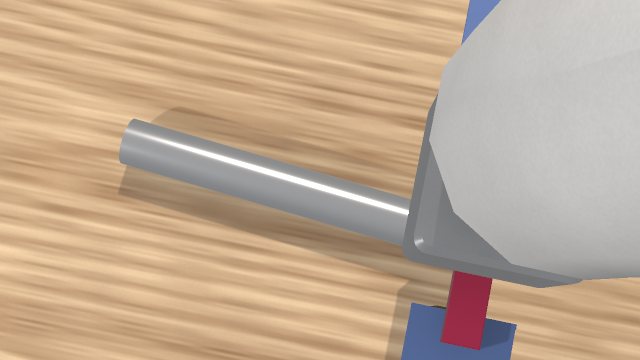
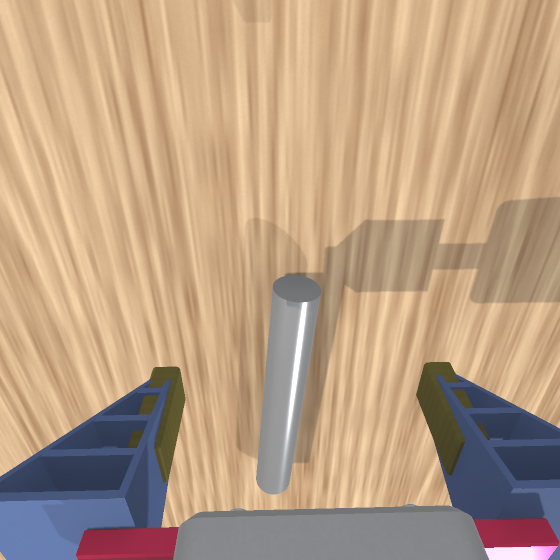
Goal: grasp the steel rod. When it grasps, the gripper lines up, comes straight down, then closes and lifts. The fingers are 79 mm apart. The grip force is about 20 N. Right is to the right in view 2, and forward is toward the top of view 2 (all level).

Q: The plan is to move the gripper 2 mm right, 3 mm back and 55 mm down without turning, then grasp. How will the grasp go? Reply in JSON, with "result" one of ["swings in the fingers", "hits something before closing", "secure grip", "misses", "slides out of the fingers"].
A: {"result": "slides out of the fingers"}

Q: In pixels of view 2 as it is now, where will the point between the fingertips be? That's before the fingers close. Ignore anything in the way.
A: (297, 295)

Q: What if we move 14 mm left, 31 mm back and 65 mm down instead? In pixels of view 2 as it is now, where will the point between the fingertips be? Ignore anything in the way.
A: (263, 327)
